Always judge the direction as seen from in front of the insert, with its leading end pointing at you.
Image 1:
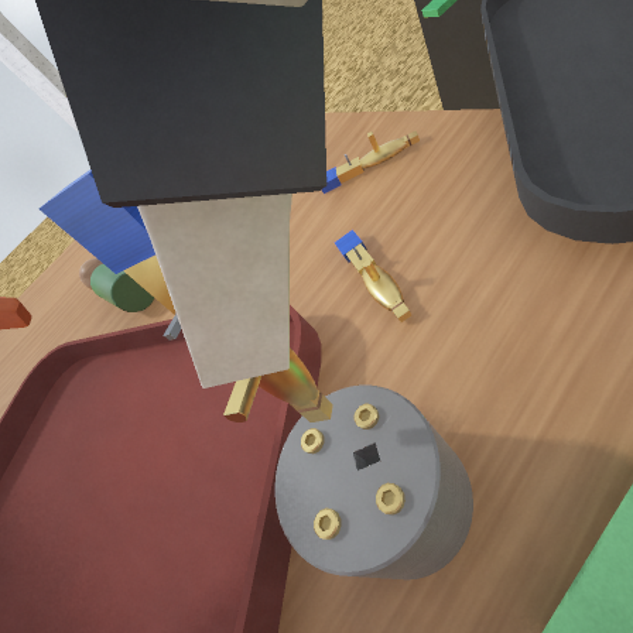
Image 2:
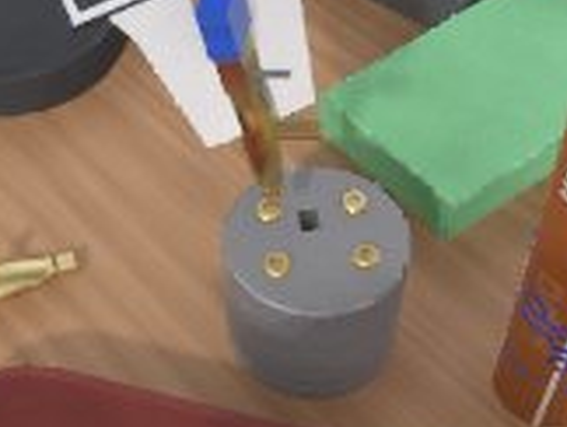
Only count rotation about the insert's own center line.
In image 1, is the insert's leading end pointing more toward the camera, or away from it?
Away
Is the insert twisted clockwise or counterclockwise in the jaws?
Counterclockwise
